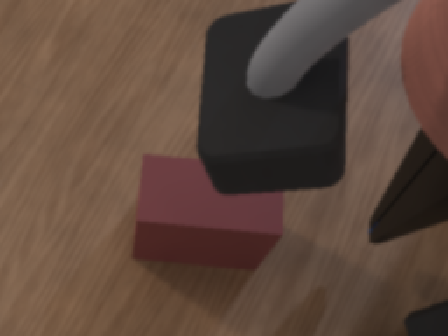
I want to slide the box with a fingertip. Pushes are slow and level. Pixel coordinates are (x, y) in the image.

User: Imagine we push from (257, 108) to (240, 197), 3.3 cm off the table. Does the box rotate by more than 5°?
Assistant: Yes
